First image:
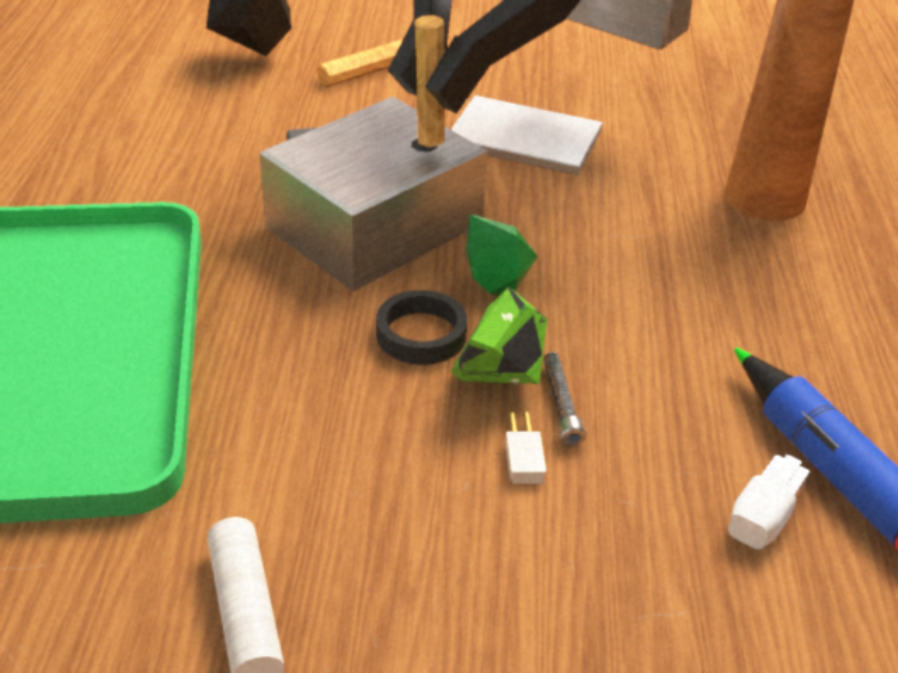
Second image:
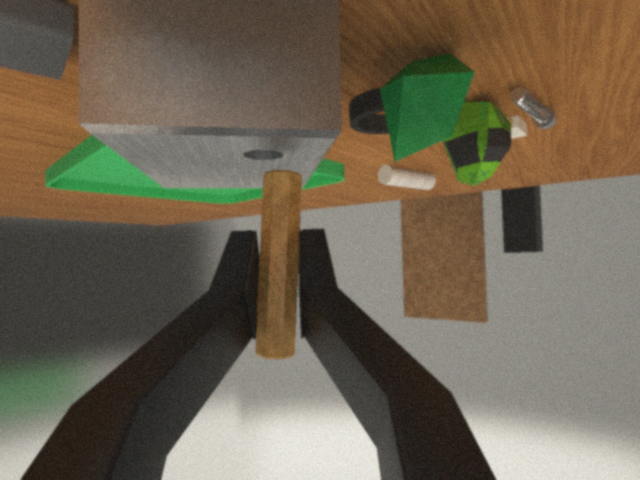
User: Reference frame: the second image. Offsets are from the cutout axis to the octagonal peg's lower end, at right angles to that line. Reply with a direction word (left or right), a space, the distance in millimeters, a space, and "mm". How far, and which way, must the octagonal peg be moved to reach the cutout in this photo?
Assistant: left 5.4 mm
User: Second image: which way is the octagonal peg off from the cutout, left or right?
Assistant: right
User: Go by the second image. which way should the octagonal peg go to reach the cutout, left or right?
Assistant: left
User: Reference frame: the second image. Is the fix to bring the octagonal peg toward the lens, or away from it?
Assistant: Toward the lens, 1.9 mm.
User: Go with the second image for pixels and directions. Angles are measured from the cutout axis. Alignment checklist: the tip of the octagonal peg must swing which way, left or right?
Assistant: left
